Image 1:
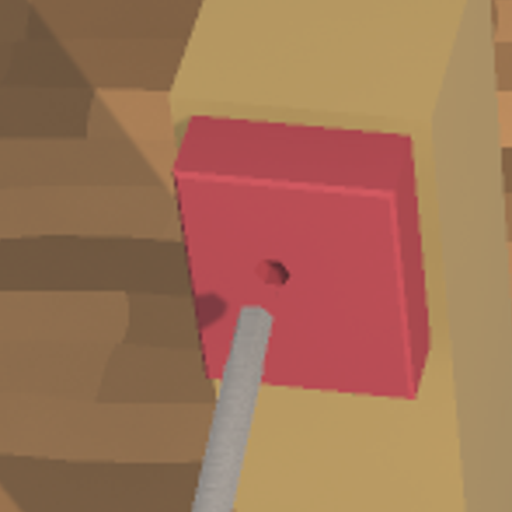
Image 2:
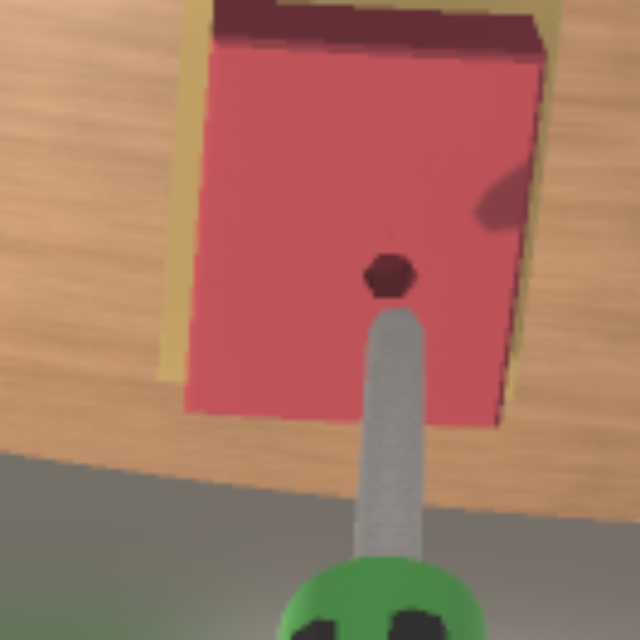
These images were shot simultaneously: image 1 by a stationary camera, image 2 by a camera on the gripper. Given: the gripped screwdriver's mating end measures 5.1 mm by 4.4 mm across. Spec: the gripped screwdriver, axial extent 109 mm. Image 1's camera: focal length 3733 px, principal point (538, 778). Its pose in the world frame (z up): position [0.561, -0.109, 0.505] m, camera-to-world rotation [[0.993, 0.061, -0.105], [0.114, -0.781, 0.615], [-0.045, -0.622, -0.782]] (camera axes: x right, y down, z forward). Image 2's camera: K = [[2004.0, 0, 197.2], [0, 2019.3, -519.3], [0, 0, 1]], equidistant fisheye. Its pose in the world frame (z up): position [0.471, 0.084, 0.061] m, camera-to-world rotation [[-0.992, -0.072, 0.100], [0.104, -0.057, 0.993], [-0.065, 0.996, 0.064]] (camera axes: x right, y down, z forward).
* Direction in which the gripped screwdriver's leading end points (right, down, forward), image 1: [0.11, -0.78, 0.62]
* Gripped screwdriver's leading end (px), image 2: (396, 328)
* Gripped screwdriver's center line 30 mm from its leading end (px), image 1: (219, 477)
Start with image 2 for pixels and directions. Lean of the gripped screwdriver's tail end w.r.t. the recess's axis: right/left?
Left
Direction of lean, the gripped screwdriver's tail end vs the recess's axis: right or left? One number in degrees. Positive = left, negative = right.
4.1
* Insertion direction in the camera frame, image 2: [0.03, -0.06, 1.00]
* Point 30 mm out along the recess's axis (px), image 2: (410, 436)
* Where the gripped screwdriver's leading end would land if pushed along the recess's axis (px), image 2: (390, 283)
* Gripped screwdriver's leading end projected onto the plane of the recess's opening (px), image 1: (271, 269)
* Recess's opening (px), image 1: (272, 272)
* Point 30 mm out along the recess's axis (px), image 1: (221, 429)
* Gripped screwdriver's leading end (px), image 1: (255, 316)
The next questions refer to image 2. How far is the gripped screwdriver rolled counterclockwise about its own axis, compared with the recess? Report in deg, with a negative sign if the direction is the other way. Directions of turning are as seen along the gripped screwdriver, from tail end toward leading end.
7.4
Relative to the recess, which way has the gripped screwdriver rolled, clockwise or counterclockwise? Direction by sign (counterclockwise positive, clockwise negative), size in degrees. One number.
7.4
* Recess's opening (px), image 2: (390, 276)
